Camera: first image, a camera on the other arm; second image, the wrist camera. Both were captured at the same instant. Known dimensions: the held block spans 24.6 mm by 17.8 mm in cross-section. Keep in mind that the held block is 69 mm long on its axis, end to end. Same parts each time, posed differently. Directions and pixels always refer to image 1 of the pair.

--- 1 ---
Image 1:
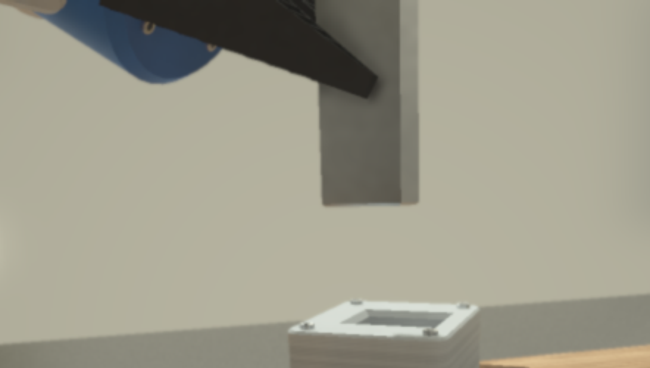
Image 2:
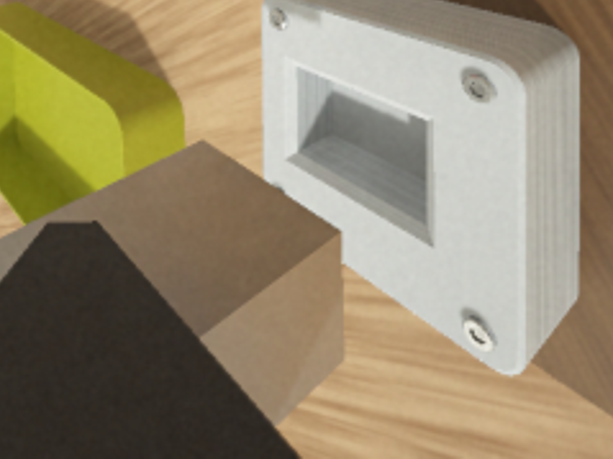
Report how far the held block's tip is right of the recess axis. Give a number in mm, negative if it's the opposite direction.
-7.4
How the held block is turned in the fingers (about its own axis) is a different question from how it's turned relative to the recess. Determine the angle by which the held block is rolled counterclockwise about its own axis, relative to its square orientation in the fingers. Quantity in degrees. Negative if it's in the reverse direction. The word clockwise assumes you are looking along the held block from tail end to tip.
0.0
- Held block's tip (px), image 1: (371, 205)
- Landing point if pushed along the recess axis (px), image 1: (374, 317)
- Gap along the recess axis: 34.3 mm

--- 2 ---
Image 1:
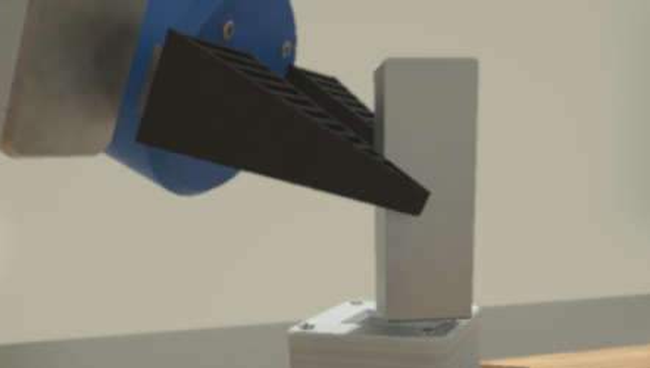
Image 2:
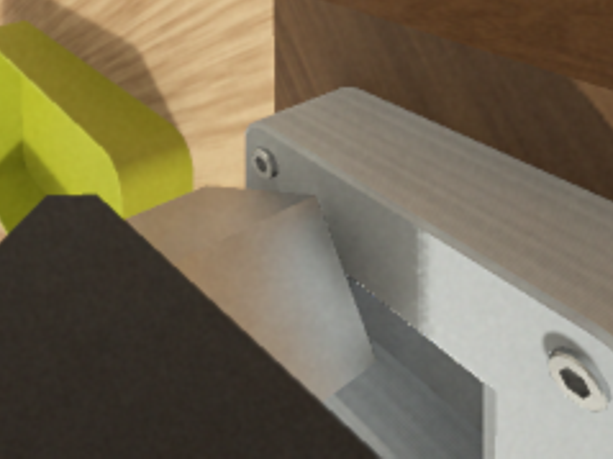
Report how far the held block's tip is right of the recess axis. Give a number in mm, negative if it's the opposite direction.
7.3
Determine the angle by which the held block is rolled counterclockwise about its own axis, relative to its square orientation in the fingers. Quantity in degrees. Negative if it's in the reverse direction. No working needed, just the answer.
28.5
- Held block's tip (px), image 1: (422, 315)
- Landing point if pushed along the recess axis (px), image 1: (422, 325)
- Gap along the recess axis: 3.1 mm
